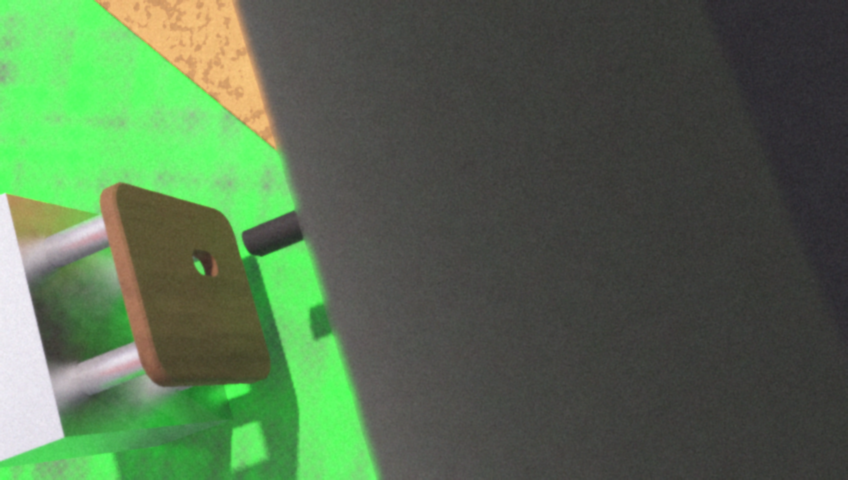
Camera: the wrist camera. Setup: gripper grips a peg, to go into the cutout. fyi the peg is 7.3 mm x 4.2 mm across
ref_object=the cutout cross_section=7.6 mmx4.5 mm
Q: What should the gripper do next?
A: It's lined up and straight, so push it straight in.

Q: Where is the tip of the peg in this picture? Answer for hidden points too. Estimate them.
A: [253, 243]

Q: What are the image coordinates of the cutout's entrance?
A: [205, 262]

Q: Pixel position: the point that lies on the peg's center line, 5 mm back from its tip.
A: [280, 232]

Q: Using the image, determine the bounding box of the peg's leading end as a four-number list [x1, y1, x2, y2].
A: [241, 230, 264, 256]

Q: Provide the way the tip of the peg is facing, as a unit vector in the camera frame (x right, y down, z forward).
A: [-0.90, 0.35, 0.25]

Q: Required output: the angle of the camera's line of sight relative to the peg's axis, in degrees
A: 67 deg

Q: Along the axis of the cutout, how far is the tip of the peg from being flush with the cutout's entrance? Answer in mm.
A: 9.0 mm

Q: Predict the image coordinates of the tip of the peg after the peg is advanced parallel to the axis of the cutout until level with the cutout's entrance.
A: [205, 263]
